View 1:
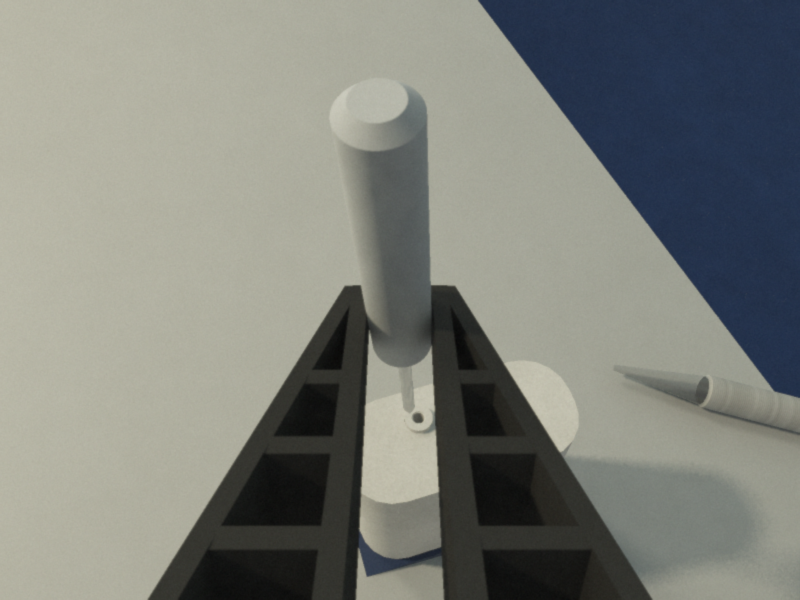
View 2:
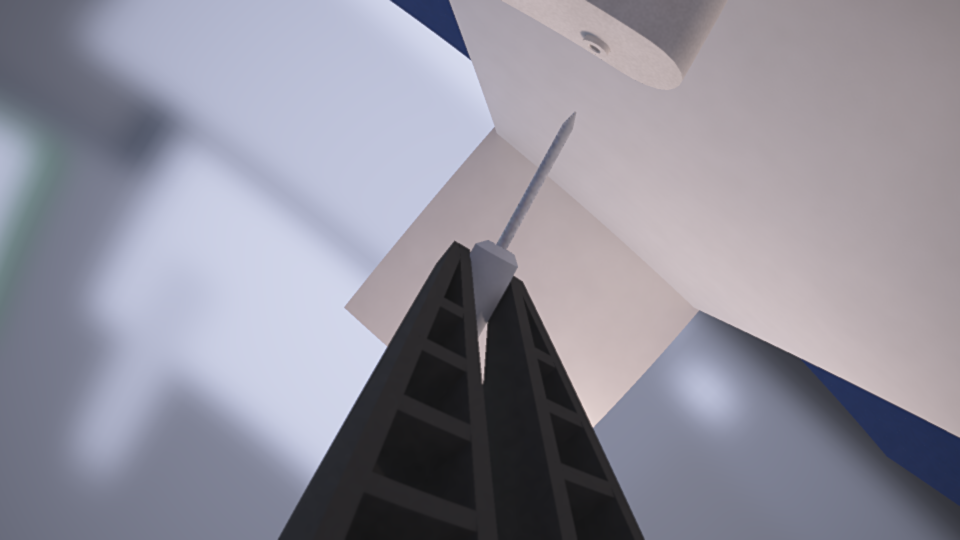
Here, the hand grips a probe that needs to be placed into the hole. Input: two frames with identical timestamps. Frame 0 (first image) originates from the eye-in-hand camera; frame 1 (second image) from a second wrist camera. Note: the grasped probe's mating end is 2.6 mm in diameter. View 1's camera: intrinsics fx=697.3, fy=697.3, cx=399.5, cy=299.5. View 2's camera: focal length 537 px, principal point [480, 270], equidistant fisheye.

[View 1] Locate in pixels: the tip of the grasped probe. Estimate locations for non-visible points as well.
[409, 412]

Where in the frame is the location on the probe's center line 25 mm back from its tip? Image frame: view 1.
[404, 366]

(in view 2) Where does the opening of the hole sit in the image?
[594, 48]

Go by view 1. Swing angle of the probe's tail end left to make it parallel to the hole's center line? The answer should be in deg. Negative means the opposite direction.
-2

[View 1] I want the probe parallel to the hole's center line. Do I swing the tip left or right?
Left

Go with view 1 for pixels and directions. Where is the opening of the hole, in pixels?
[418, 417]

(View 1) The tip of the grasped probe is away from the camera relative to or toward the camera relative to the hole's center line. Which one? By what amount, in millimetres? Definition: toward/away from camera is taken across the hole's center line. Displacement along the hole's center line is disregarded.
6 mm toward

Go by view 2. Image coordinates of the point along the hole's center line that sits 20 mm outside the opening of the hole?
[551, 117]

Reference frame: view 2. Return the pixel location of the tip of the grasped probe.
[575, 111]

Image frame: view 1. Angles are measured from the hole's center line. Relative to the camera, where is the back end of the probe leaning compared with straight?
Toward the camera

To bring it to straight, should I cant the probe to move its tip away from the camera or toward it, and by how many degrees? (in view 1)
Tip toward the camera, 4°

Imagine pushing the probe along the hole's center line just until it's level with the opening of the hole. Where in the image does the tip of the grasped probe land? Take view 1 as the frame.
[409, 441]

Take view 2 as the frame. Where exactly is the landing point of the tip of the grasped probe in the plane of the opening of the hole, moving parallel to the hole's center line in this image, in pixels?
[613, 51]

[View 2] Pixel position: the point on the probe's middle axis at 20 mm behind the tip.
[532, 189]

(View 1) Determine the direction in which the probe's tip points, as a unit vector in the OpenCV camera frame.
[0.05, 0.49, 0.87]

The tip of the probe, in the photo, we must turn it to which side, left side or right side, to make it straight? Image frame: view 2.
right

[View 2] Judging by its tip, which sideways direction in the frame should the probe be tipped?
Right

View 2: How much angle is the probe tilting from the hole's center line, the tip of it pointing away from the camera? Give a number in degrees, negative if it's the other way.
+3
